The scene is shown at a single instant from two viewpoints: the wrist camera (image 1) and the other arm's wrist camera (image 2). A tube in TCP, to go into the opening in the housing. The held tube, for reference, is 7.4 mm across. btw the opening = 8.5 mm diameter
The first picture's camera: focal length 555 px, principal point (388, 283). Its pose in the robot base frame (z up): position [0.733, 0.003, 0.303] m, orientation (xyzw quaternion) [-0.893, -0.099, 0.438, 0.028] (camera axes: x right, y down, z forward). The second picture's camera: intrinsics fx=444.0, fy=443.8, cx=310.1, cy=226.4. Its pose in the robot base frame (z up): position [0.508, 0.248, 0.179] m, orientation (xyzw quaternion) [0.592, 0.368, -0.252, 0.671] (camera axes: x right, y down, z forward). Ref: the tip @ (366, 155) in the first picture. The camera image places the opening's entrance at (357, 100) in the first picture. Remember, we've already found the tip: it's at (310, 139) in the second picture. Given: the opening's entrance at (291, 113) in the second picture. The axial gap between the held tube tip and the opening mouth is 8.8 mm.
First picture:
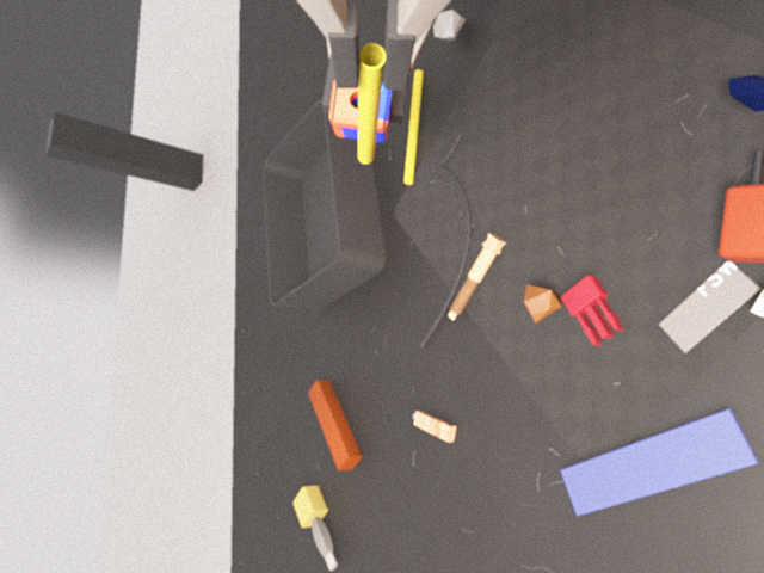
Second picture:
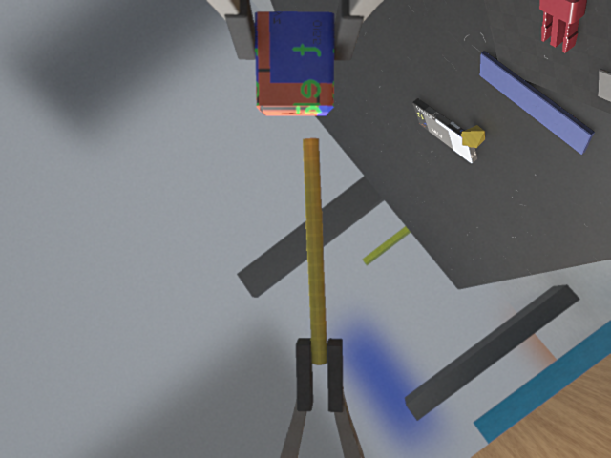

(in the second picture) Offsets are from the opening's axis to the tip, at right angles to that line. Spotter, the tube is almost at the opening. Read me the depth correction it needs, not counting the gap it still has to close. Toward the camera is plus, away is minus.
+27 mm
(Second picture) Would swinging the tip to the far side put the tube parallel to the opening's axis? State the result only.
no
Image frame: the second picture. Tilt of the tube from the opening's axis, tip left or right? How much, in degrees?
left, 2.4°
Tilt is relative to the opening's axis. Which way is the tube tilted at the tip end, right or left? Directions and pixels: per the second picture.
Left
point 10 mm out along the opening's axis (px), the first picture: (356, 93)
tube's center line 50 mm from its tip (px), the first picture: (368, 118)
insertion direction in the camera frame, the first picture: [0.00, -0.04, 1.00]
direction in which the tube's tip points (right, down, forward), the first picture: [-0.06, 0.04, 1.00]
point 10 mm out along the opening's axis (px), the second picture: (292, 140)
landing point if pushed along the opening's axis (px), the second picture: (310, 118)
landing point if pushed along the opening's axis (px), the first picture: (366, 159)
